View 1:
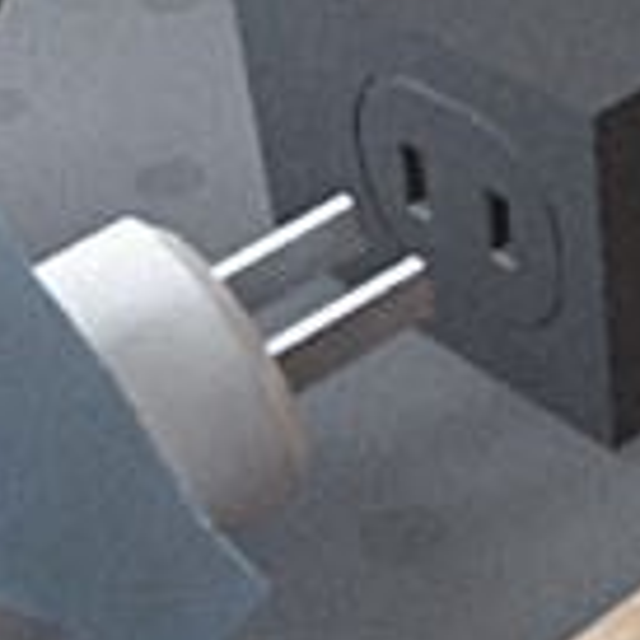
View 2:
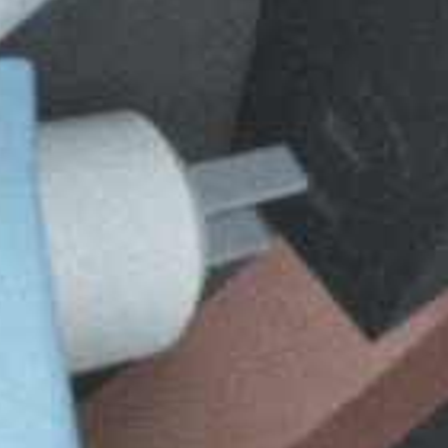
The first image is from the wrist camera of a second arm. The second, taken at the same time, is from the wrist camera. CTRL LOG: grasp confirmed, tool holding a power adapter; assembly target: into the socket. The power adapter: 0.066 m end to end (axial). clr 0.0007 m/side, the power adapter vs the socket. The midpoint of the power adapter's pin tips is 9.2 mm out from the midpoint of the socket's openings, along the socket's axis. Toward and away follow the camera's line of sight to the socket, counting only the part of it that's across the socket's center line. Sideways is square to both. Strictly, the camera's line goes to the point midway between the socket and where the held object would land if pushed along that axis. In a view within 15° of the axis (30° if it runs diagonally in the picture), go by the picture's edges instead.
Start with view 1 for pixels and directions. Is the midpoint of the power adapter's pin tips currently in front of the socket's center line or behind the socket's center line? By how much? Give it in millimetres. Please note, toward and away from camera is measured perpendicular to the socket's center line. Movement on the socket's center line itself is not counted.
In front, 0.4 mm

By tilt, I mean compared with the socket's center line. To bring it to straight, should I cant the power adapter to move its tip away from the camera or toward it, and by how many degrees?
Tip away from the camera, 11°

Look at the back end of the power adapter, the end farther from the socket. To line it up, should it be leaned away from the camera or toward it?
Toward it
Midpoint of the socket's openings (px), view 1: (455, 203)
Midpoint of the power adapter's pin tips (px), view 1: (392, 251)
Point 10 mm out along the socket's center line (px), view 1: (379, 247)
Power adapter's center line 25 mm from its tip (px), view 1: (171, 380)
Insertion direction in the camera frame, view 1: [0.71, -0.48, 0.51]
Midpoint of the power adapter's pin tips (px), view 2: (278, 198)
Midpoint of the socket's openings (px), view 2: (333, 169)
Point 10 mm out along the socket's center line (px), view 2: (277, 198)
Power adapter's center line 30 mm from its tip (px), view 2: (65, 247)
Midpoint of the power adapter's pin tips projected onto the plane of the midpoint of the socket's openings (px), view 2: (330, 171)
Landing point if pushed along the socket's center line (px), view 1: (462, 211)
